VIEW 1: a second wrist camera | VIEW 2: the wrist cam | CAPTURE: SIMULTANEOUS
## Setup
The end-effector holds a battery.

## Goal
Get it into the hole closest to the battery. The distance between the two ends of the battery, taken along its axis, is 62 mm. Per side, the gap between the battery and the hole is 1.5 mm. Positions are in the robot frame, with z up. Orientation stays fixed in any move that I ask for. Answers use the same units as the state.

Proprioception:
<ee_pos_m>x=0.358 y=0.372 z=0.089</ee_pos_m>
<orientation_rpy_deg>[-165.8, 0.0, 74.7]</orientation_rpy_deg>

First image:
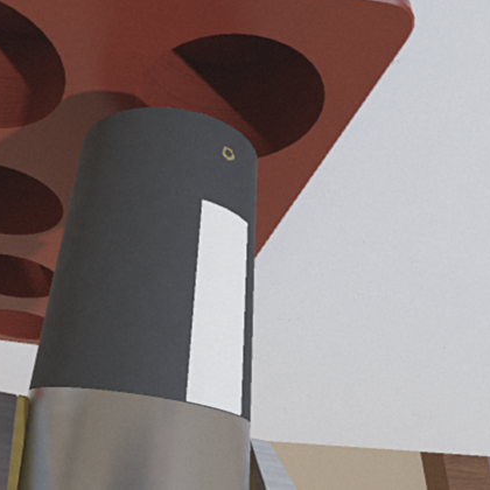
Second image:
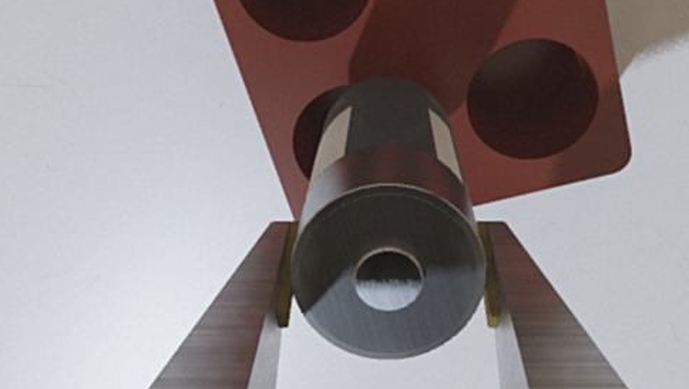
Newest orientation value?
[-165.8, 0.0, 74.7]
